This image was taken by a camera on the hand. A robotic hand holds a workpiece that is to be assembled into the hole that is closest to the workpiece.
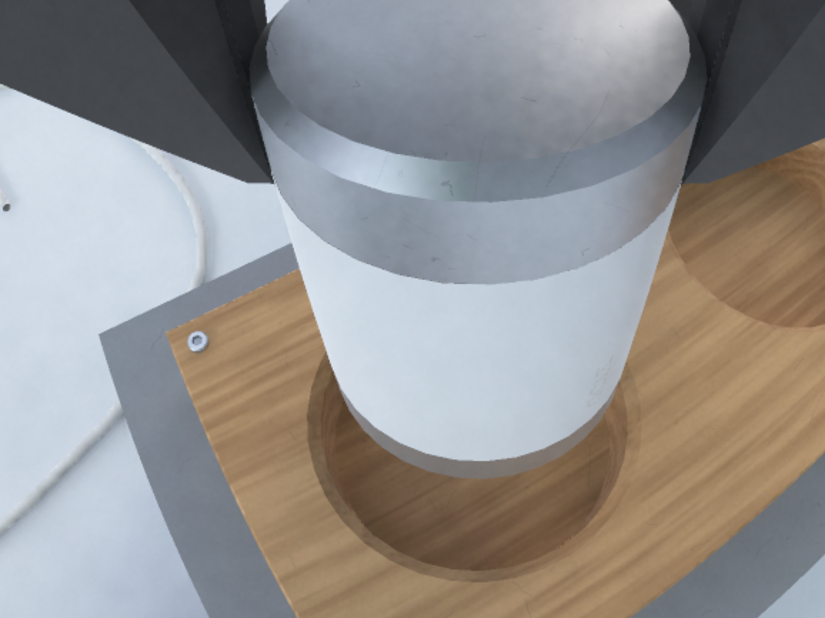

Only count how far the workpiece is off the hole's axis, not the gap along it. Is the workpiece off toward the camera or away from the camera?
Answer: away from the camera

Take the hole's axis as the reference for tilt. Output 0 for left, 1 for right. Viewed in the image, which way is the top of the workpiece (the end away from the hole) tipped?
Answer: 0

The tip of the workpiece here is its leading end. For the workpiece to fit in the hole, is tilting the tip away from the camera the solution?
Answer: Yes

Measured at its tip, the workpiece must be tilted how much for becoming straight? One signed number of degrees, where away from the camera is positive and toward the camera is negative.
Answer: +9°
